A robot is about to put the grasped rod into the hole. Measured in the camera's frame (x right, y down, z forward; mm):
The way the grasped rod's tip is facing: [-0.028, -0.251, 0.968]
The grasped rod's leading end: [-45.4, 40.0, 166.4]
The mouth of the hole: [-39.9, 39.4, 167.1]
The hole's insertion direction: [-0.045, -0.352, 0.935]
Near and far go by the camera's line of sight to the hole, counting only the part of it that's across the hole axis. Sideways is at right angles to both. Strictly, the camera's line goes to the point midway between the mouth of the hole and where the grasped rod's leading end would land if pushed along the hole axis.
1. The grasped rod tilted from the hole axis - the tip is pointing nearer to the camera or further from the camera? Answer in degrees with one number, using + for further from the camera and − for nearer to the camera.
5

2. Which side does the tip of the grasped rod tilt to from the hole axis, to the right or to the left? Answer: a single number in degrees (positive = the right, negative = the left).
3

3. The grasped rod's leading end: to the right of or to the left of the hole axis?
left

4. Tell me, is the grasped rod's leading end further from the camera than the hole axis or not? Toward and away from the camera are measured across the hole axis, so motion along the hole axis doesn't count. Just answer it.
yes
